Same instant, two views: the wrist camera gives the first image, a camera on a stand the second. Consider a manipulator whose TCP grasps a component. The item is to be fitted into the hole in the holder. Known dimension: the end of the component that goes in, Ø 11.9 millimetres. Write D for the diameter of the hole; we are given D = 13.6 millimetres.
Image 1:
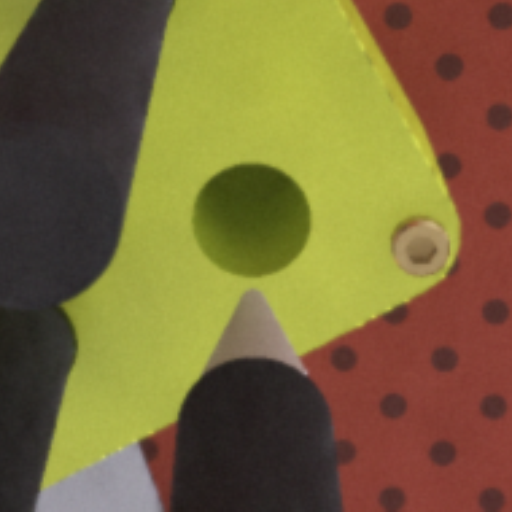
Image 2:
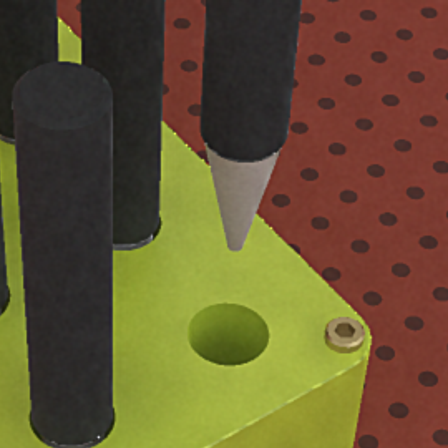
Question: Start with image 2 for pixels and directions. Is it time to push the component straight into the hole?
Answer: Yes. It's lined up and straight, so slide it straight in.
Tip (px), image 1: (252, 300)
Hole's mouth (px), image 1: (251, 220)
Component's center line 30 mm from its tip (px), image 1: (255, 467)
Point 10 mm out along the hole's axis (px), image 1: (252, 256)
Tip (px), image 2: (235, 246)
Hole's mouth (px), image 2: (228, 334)
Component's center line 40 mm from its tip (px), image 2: (250, 45)
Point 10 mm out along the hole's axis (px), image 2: (231, 293)
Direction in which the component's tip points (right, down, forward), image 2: [-0.05, 0.60, 0.80]
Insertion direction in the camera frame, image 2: [-0.05, 0.60, 0.80]
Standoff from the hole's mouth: 20.9 mm
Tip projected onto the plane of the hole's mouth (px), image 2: (228, 333)
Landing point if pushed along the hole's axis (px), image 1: (251, 220)
